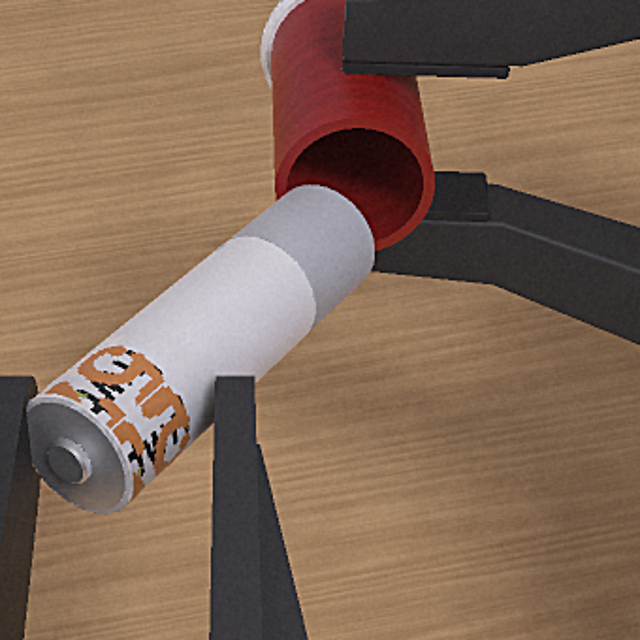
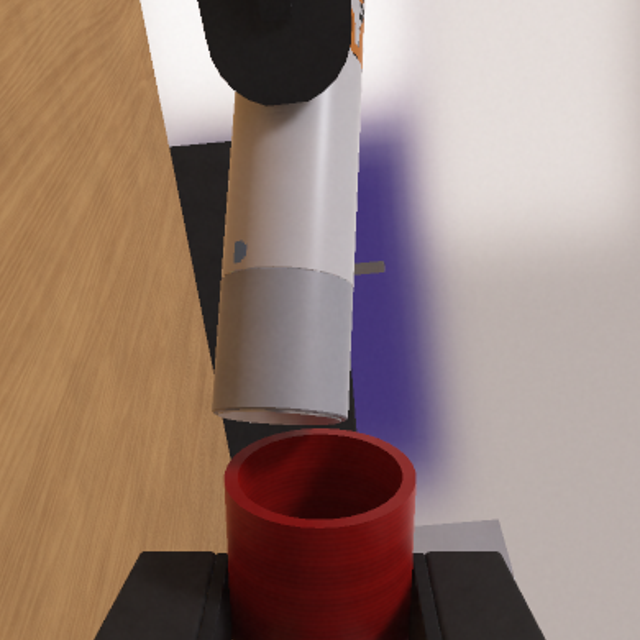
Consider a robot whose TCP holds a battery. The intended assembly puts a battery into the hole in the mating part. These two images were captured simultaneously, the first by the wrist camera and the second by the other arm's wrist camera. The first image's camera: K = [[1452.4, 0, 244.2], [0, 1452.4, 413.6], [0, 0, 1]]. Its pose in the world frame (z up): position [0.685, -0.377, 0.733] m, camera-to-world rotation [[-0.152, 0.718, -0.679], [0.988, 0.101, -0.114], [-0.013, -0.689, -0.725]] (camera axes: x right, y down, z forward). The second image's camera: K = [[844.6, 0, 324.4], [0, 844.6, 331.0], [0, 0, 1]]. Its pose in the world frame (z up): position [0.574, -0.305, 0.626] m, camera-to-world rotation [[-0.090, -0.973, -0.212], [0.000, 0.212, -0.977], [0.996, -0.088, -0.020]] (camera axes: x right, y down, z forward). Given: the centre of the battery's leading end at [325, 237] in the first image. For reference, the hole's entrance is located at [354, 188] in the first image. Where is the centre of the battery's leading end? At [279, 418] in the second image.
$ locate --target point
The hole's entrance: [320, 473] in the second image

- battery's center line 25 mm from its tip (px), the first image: [212, 336]
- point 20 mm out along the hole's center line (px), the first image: [365, 285]
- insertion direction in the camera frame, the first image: [0.00, -0.66, 0.75]
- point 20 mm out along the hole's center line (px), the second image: [319, 287]
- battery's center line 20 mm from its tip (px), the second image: [290, 236]
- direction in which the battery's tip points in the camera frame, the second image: [-0.05, 0.98, -0.20]
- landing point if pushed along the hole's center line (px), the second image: [280, 455]
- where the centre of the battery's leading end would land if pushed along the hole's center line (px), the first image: [323, 217]
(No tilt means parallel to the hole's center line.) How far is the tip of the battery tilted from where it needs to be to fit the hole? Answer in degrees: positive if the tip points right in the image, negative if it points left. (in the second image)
-4°
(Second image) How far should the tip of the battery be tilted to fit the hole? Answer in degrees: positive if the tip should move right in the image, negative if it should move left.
+4°
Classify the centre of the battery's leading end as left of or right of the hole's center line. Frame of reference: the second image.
left
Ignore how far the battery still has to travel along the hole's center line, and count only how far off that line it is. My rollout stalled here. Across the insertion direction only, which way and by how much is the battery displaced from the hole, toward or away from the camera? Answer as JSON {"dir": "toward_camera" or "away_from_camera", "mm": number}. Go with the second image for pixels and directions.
{"dir": "away_from_camera", "mm": 4}
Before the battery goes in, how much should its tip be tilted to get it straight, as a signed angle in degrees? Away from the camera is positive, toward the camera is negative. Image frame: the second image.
+33°
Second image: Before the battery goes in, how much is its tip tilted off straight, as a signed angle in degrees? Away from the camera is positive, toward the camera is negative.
-33°
